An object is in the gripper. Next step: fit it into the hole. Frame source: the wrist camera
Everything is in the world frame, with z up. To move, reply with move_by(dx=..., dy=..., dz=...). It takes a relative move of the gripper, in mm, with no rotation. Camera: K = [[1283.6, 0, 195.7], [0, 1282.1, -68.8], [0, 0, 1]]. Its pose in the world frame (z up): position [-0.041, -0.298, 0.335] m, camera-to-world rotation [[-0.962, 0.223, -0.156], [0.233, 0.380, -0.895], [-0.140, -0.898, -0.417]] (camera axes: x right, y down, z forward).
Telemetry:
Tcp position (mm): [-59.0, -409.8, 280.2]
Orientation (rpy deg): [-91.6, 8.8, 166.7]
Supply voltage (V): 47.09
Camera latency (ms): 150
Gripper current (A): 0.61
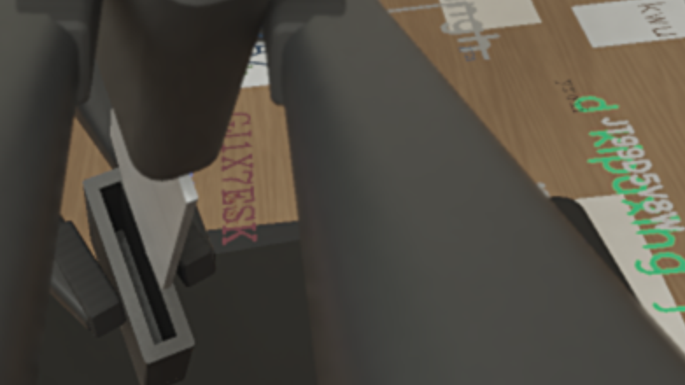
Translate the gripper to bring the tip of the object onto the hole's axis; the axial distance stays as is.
move_by(dx=0.8, dy=2.1, dz=-1.8)
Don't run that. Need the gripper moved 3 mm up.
move_by(dx=0.0, dy=0.0, dz=3.0)
